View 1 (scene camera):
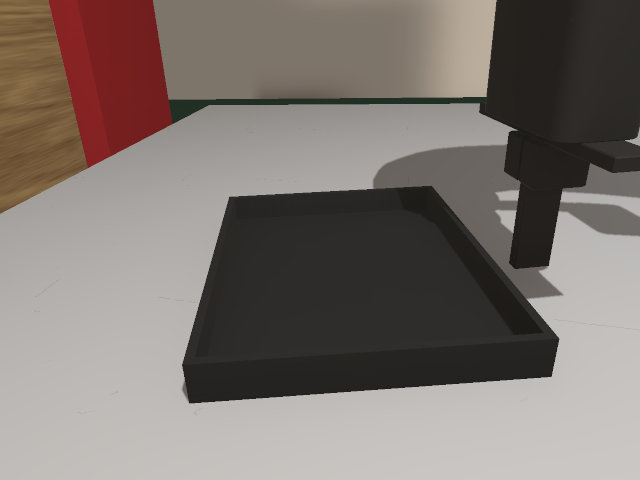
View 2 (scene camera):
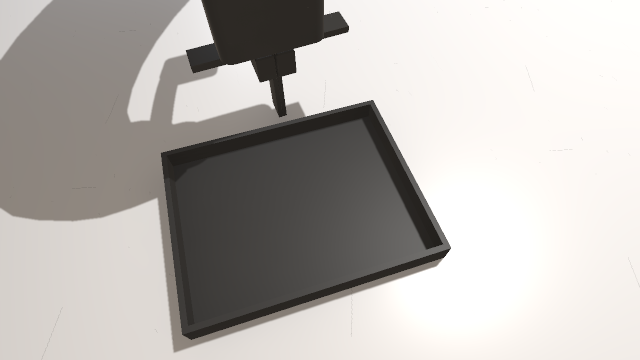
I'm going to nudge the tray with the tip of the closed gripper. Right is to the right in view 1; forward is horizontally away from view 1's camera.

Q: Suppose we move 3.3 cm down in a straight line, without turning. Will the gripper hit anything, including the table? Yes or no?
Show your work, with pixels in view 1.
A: Path of the gripper's tip: (528, 264) to (520, 317)
Height above the table: 0.8 cm to -2.6 cm
After 0.9 cm, a finger hits the table at (542, 276).
Answer: Yes
